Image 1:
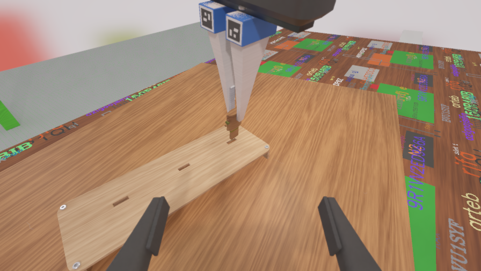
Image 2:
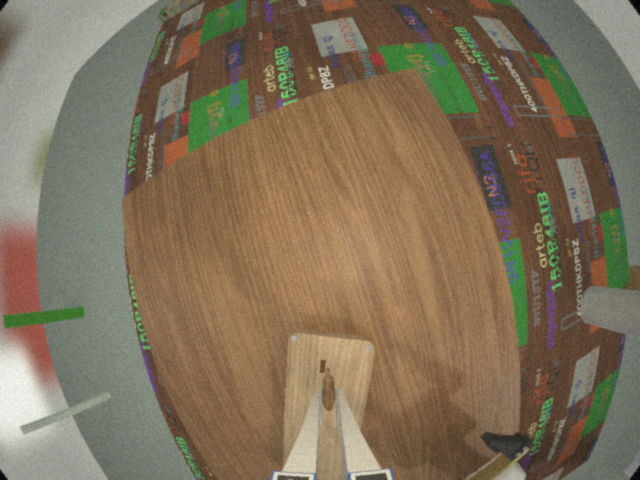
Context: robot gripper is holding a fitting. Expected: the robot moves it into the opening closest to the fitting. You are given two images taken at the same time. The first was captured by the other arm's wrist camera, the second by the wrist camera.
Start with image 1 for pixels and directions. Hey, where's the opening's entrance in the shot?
(231, 141)
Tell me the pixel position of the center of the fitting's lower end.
(234, 137)
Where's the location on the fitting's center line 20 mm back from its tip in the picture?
(234, 124)
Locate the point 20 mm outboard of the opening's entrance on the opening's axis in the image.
(230, 128)
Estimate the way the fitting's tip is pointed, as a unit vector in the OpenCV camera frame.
[-0.05, 0.68, 0.73]
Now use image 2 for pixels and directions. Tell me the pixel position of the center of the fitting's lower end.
(328, 373)
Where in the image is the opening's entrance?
(322, 366)
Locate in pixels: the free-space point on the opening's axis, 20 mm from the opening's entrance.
(318, 376)
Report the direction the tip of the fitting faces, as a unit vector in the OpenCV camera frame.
[0.02, 0.02, 1.00]
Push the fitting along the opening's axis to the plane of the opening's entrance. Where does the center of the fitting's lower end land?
(329, 368)
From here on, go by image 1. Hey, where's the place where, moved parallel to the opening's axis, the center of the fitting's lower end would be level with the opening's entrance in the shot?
(234, 143)
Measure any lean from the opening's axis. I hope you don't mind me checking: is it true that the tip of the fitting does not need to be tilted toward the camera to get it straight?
No
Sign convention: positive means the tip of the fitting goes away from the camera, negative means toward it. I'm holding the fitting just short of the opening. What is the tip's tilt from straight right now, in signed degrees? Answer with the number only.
9
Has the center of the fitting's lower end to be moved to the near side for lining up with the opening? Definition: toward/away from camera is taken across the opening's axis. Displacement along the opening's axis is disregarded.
no
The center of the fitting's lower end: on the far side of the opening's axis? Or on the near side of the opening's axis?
near side
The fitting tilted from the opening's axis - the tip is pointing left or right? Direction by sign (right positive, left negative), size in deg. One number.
-3
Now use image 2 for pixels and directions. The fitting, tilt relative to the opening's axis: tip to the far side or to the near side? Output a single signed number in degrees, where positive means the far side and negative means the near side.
-1
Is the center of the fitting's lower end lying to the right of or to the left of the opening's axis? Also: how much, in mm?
6.3 mm right
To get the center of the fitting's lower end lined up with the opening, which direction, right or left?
left
